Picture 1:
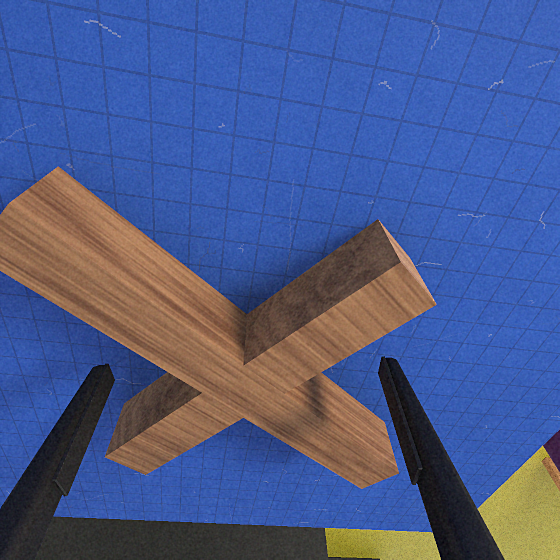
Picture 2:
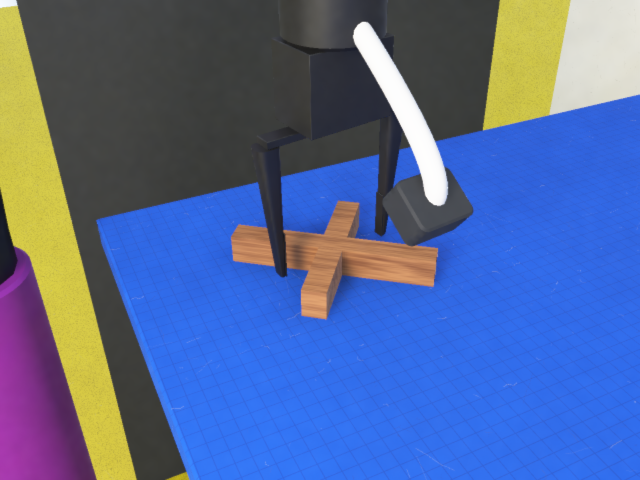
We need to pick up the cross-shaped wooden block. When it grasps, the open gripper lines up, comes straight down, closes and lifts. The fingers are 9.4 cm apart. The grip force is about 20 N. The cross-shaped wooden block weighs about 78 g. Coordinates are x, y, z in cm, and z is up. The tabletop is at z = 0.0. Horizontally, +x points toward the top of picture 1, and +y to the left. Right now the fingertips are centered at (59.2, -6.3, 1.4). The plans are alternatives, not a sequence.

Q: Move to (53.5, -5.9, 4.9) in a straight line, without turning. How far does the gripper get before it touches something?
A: All the way

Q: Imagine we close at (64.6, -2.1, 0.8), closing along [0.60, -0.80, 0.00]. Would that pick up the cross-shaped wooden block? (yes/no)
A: yes

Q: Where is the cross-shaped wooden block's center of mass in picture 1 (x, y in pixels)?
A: (245, 365)

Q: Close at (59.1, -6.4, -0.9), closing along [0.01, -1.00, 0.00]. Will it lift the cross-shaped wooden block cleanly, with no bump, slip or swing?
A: No

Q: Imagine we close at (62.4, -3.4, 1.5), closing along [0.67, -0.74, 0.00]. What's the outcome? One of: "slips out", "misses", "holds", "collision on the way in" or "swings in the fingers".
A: holds

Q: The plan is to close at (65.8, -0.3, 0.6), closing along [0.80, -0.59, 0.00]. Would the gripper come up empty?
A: Yes

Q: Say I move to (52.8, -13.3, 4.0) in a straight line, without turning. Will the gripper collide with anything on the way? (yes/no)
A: yes

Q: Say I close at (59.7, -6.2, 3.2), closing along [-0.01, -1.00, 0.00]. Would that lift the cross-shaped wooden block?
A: No

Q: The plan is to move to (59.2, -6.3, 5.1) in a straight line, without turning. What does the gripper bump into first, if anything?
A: Nothing

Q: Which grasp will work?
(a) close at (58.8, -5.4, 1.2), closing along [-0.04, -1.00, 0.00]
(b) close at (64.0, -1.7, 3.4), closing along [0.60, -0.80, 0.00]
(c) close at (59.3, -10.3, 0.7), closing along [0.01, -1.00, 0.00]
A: (a)

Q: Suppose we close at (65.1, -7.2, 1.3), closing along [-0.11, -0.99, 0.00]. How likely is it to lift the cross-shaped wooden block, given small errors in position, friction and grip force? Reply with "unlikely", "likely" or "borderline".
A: unlikely

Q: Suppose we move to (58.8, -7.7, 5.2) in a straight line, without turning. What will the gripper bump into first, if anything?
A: Nothing
